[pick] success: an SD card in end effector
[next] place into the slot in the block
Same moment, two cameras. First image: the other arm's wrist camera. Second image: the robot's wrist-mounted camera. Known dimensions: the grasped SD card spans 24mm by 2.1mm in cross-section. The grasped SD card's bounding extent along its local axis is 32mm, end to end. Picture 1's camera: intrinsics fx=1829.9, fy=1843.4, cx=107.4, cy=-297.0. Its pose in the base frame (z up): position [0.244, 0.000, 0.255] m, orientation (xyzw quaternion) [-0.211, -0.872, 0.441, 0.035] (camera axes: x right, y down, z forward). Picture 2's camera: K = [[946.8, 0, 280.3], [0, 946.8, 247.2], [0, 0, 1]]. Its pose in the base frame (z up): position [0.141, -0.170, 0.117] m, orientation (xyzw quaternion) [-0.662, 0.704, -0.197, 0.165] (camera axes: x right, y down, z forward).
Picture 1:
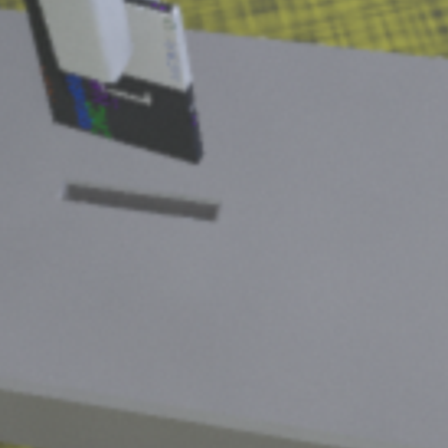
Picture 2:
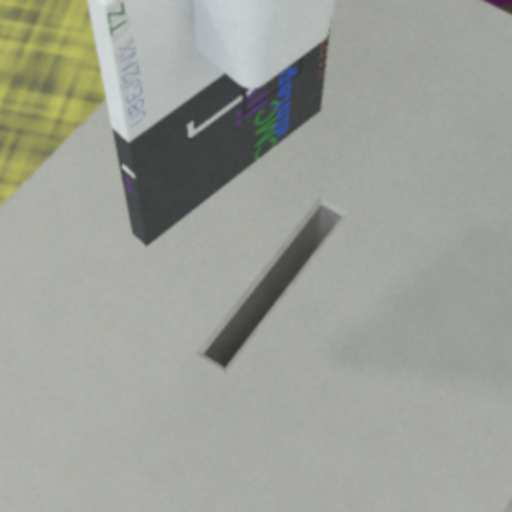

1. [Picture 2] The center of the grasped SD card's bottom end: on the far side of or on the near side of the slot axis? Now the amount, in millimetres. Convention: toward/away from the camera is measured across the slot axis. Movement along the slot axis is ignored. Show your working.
Picture 2: leading end at (230, 170), slot at (275, 279)
Picture 1: leading end at (127, 139), slot at (139, 200)
Let g be the gap along the axis, d the offset away from picture 2's camera, and s the offset to the right in picture 2
s ≈ -5.1 mm
In picture 2 it looks 10.8 mm out along the axis: 0.47 g + 0.88 d + 0.04 s = 10.8
In picture 1 it looks 8.8 mm out along the axis: 0.61 g - 0.17 d + 0.78 s = 8.8
Solving: g = 21.3 mm, d = 1.1 mm
Answer: 1.1 mm to the far side

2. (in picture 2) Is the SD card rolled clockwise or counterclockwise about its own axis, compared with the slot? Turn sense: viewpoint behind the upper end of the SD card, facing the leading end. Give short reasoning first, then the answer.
Across its leading end, its midline runs from (139, 241) to (313, 106)
Matched to the slot, that would run from (156, 254) to (296, 95)
So it's rolled about 11° clockwise
Answer: Clockwise
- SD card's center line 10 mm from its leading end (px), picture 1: (118, 95)
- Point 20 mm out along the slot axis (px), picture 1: (124, 117)
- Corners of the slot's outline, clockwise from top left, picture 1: (66, 181), (218, 202), (214, 218), (61, 197)
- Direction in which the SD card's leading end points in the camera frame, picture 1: [0.14, 0.78, 0.61]
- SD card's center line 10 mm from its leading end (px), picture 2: (229, 107)
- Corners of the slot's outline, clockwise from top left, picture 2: (321, 201), (342, 213), (224, 366), (203, 351)
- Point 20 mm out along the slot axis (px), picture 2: (280, 187)
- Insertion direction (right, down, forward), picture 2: [-0.03, 0.50, 0.87]
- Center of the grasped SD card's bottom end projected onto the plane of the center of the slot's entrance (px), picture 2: (233, 270)
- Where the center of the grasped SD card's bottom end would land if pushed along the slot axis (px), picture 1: (143, 227)

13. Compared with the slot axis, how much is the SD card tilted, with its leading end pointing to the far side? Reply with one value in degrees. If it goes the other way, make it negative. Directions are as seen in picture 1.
0
